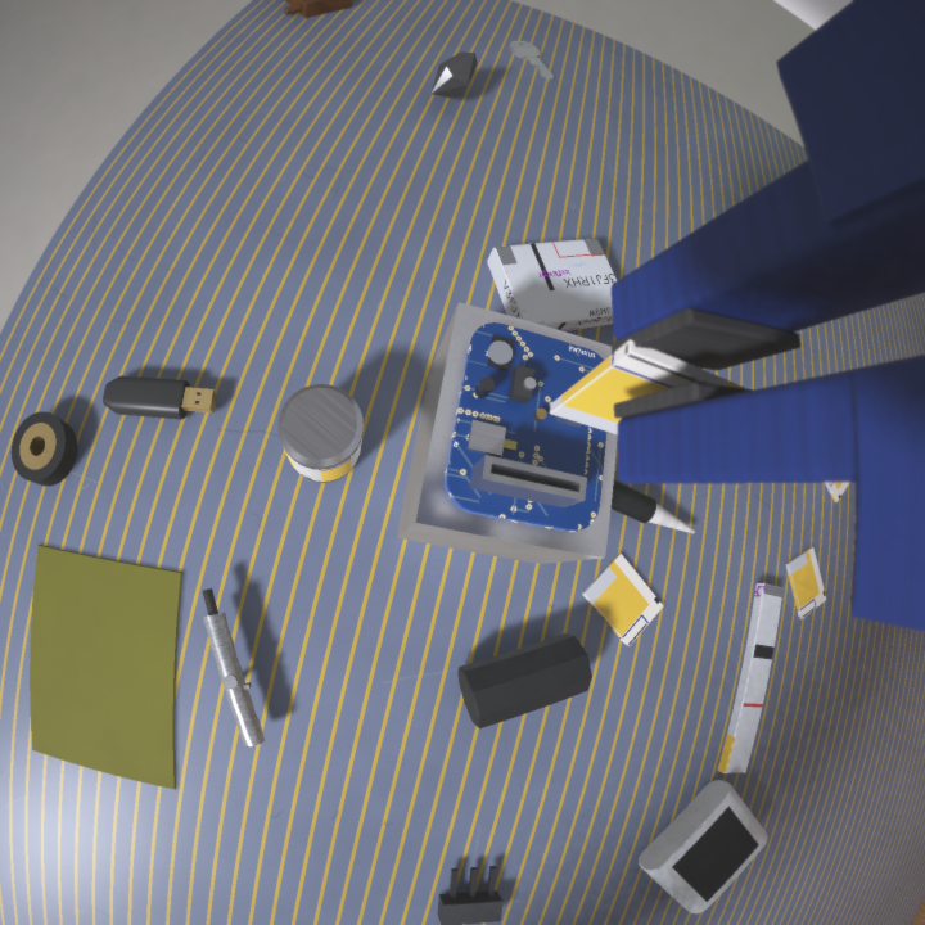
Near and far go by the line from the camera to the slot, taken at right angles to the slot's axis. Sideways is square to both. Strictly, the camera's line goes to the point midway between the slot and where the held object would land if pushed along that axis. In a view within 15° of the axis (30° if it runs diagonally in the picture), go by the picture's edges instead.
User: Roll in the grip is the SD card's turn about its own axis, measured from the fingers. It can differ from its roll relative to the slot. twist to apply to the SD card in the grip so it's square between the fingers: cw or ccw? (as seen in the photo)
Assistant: ccw
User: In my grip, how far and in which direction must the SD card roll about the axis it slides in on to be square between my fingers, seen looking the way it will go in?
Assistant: 14° counterclockwise
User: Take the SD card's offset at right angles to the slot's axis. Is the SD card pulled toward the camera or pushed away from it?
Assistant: pushed
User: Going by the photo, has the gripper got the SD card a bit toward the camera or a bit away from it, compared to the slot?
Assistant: A bit away from the camera, 4.9 mm.
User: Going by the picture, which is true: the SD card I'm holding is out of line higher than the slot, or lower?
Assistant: higher
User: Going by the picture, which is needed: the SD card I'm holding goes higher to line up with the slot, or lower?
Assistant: lower
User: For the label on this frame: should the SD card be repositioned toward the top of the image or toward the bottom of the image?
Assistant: Bottom
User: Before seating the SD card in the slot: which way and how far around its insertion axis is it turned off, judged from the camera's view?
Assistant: clockwise 3°
